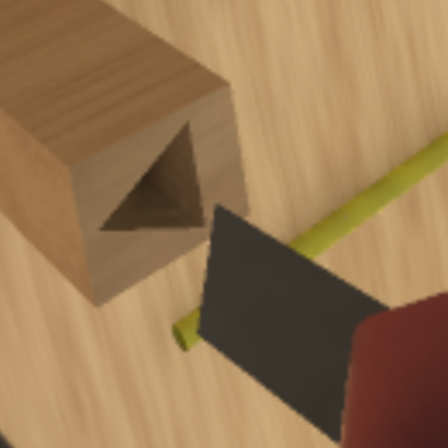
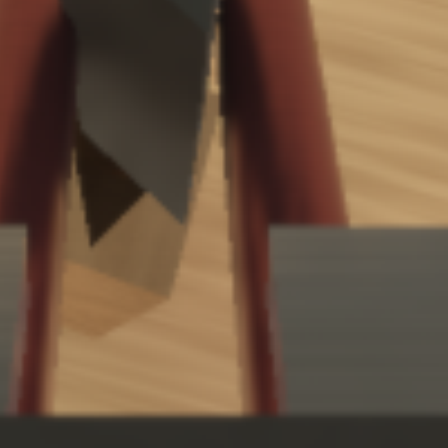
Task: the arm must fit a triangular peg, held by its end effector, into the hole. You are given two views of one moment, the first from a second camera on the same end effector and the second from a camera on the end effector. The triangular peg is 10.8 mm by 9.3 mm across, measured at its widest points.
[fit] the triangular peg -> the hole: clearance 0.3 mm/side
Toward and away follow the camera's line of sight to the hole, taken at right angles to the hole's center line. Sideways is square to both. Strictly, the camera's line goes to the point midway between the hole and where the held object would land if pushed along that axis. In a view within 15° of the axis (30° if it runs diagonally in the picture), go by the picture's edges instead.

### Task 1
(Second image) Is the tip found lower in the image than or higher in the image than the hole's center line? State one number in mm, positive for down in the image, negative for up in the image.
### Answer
0.3

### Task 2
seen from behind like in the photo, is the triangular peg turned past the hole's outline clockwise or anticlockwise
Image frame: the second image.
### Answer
anticlockwise

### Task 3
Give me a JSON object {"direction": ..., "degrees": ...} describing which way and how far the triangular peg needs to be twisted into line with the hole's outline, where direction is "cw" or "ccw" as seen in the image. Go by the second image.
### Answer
{"direction": "cw", "degrees": 36}

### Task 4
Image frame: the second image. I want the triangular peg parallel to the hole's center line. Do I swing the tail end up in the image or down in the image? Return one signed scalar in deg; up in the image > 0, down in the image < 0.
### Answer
-1

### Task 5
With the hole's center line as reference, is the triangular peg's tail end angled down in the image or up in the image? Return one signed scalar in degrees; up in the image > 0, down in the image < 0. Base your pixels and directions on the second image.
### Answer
1

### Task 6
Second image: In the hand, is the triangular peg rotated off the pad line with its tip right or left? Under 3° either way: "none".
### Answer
none

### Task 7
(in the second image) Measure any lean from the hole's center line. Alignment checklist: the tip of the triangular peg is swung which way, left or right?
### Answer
right

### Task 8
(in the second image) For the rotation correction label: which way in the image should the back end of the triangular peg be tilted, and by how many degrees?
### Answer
Right, 9°

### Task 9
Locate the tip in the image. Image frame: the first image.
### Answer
[238, 263]

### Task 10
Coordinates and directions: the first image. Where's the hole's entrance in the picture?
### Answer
[165, 192]

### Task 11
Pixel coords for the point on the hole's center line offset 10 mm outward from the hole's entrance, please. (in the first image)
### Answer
[225, 241]

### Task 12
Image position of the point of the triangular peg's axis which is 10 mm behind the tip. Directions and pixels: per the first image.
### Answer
[301, 305]

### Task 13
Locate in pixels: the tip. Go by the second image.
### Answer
[158, 145]

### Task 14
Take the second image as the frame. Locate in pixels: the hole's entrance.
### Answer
[116, 163]

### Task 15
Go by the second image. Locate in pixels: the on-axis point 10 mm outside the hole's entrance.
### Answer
[133, 143]

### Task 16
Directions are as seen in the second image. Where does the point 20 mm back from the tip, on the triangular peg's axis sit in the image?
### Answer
[159, 87]

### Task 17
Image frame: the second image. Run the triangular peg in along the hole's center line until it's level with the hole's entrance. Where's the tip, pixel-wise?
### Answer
[136, 167]

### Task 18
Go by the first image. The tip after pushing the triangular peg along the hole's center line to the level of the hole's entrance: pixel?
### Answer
[170, 207]

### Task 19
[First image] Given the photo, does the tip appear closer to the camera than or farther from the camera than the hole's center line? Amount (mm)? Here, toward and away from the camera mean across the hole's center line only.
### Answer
1.6 mm farther

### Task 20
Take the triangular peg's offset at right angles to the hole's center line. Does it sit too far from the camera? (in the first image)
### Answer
Yes.

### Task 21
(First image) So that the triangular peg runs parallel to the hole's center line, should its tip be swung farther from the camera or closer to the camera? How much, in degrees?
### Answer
9° closer

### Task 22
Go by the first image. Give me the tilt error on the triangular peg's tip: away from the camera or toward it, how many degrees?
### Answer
Away from the camera, 9°
